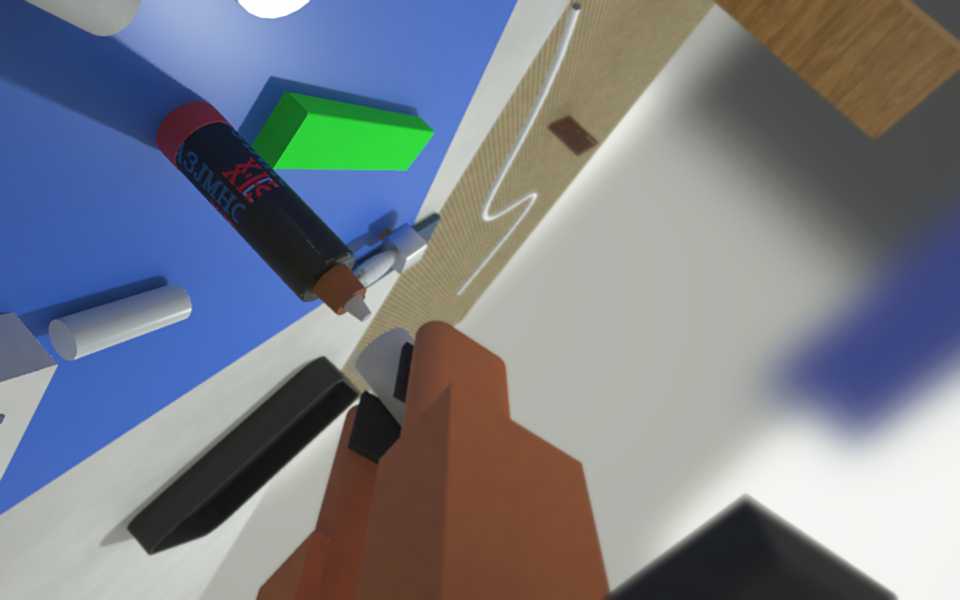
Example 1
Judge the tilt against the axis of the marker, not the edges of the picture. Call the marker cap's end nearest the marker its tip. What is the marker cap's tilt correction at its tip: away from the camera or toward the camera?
The tip needs 7.9° toward the camera.

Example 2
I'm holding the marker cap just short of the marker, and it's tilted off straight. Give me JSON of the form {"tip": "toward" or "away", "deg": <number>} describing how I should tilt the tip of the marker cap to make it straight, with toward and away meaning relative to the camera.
{"tip": "toward", "deg": 7.9}

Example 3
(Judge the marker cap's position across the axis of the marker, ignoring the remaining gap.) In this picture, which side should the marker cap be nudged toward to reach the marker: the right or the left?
It should be nudged toward the right.

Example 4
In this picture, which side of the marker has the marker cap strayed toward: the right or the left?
It has strayed toward the left.

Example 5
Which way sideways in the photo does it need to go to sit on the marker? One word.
right

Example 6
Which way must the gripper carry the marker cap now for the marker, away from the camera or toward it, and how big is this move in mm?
Away from the camera, 4.7 mm.

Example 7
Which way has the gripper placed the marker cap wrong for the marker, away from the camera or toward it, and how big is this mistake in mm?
Toward the camera, 4.7 mm.

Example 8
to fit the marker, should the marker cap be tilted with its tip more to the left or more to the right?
left

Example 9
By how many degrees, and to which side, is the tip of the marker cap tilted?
4.1° to the right
